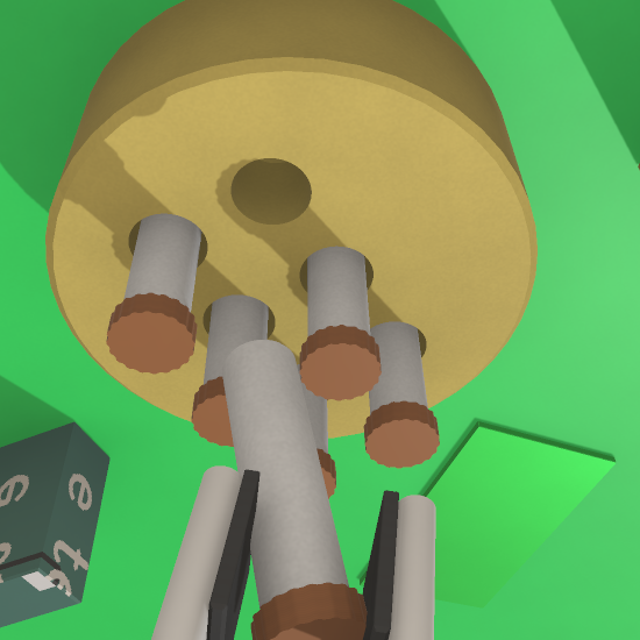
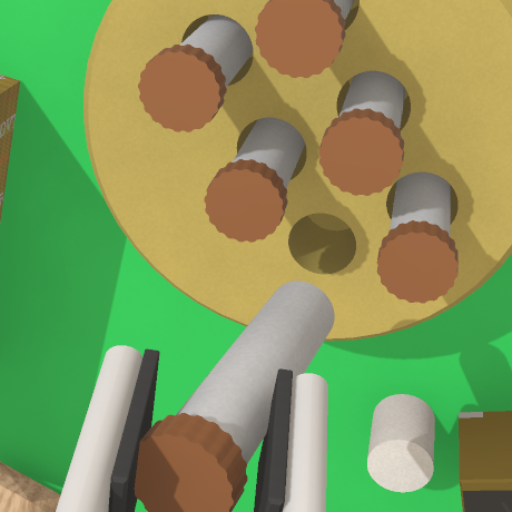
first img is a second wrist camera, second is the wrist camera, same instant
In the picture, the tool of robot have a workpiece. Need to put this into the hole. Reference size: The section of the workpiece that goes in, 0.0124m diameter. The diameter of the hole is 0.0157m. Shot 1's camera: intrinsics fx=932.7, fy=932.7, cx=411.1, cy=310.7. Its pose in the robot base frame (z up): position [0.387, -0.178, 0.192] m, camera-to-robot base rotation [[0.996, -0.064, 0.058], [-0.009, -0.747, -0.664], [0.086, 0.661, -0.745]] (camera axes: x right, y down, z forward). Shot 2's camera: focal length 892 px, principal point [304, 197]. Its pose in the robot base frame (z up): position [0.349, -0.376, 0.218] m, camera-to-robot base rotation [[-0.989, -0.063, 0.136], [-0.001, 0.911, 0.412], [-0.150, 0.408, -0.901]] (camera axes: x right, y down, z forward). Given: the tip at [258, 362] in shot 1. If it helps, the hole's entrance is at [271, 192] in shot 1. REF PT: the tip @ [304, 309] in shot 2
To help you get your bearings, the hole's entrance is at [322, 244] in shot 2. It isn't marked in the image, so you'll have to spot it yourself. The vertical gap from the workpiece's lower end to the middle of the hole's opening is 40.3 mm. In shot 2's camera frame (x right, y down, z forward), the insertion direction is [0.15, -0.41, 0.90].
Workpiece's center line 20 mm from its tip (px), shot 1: [276, 456]
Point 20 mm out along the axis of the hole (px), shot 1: [268, 255]
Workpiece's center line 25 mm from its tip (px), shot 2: [254, 379]
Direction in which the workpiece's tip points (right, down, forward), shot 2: [0.32, -0.34, 0.89]
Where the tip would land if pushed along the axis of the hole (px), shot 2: [330, 216]
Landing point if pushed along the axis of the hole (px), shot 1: [265, 222]

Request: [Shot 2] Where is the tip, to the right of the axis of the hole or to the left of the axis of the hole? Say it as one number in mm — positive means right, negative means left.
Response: 0

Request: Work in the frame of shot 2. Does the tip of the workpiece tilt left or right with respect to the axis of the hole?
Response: Right

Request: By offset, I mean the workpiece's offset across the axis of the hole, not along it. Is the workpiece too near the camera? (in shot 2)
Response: Yes

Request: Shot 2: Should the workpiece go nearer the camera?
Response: No

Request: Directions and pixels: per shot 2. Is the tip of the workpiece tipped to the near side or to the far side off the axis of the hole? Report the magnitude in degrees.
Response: Far side, 1°

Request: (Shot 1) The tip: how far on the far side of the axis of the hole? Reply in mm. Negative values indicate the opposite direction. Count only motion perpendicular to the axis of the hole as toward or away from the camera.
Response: 7

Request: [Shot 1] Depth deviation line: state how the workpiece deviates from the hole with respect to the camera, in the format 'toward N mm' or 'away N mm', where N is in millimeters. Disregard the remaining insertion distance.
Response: away 7 mm

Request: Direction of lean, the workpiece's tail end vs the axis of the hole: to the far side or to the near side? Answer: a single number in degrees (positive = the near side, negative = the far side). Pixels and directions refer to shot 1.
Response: -2

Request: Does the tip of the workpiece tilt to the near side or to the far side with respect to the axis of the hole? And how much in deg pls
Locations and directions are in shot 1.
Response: Near side, 2°

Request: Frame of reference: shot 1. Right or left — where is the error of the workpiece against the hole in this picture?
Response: Left

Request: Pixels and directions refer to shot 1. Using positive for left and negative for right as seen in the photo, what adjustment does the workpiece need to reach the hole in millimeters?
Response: -1 mm
